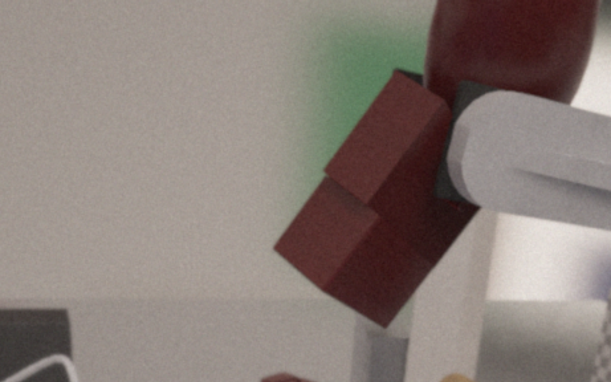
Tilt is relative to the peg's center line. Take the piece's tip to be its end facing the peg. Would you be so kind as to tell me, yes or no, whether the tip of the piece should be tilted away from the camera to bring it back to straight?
Yes

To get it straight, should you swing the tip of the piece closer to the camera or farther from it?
farther

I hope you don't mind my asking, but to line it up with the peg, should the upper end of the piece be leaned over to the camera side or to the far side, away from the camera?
Camera side

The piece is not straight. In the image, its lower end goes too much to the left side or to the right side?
left

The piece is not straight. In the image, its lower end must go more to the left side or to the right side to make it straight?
right

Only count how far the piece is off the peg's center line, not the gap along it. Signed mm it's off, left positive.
8.9 mm

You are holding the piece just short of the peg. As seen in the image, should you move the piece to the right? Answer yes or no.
Yes

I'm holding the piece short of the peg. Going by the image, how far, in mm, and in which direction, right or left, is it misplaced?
8.9 mm, left

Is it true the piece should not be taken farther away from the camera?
No

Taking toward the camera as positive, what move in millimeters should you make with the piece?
-10.2 mm
